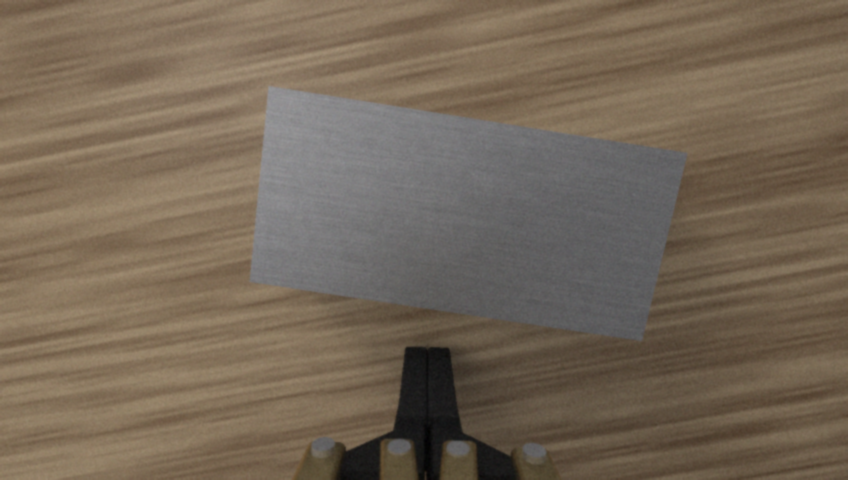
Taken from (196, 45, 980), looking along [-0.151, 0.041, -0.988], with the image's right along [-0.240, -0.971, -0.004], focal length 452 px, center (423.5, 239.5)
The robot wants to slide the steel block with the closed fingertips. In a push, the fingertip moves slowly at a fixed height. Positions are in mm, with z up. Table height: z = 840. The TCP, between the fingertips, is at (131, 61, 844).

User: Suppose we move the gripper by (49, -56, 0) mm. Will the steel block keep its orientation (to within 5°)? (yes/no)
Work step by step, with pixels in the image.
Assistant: The push goes from (426, 378) to (568, 184).
In the image, it goes mostly up.
The center of mass is at (459, 213). Projected to the push's height, it's at (456, 210).
The push's line passes right of the center of mass.
Pushing up, right of the center of mass, turns it counterclockwise.
Answer: no

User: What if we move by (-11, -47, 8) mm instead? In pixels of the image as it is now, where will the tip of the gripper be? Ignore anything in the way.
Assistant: (587, 390)

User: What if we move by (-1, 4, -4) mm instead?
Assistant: (415, 377)
